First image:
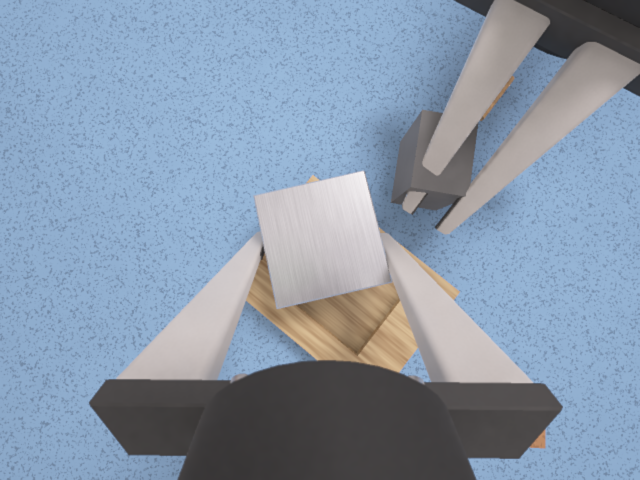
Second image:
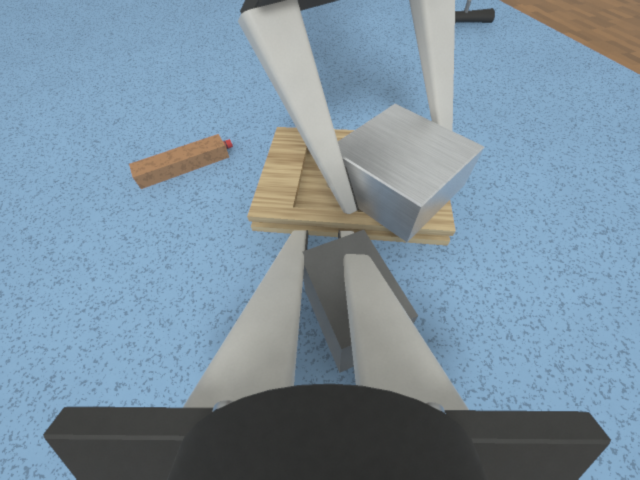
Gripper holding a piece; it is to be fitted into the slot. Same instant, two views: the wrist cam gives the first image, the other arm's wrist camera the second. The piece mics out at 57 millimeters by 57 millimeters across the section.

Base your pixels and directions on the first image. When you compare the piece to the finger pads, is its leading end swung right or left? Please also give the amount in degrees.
1° right
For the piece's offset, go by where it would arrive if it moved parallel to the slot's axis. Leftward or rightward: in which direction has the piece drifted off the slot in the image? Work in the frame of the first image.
Leftward
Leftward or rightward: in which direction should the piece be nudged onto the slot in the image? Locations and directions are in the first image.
Rightward
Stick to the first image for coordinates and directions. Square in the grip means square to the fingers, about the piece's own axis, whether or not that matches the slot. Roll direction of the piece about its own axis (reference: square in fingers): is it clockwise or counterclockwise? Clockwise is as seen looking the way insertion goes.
counterclockwise
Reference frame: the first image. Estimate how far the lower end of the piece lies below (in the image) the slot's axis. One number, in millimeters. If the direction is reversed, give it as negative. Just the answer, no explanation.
-25.0
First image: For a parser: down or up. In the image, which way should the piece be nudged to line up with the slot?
down
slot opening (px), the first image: (349, 284)
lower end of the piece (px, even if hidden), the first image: (322, 242)
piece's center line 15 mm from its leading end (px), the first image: (321, 240)
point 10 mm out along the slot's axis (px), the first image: (351, 286)
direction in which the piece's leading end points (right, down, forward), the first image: [0.02, 0.09, 1.00]
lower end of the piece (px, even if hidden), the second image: (395, 186)
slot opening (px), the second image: (347, 174)
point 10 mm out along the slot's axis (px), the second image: (348, 162)
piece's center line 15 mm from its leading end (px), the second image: (400, 166)
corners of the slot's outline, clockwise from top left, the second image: (307, 142), (394, 146), (397, 214), (292, 207)
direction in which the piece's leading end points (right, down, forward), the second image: [0.01, 0.57, 0.82]
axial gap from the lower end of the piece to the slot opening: 1.2 mm
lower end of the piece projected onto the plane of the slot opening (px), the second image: (394, 188)
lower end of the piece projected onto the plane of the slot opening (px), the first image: (321, 242)
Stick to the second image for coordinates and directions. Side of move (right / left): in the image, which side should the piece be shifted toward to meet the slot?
Left
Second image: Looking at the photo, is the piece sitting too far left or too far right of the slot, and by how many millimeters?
Too far right, 29.0 mm
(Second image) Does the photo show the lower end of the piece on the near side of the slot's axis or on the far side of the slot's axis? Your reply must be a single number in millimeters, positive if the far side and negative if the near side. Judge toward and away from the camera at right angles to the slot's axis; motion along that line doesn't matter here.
-7.0
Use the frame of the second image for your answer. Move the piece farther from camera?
Yes
